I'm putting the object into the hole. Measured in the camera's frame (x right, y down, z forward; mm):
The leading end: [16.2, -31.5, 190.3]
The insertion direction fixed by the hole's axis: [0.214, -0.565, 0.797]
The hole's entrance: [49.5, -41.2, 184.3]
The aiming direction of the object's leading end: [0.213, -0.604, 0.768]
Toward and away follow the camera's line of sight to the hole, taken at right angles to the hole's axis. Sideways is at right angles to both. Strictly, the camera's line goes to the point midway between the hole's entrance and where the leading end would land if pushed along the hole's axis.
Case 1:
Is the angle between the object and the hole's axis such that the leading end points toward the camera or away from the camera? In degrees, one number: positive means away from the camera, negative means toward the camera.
-3
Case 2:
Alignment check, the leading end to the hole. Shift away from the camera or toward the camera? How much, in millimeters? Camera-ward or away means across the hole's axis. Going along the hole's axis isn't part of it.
toward, 13 mm
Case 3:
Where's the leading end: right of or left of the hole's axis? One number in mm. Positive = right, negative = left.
-32
